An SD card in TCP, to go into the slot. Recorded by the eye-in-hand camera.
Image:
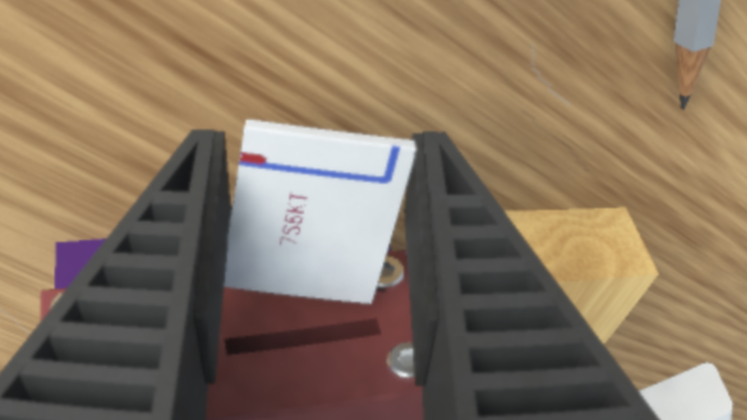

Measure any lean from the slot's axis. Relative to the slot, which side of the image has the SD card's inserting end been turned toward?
Left
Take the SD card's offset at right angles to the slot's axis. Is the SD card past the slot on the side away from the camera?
Yes
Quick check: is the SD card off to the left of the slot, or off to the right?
It's off to the left.
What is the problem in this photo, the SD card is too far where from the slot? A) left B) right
A
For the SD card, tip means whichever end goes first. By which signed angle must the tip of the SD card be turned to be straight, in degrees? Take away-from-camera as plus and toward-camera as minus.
+10°
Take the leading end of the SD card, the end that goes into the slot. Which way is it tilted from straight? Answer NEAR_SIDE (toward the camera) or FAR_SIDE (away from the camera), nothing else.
NEAR_SIDE
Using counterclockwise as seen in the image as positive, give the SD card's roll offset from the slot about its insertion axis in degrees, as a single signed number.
-10
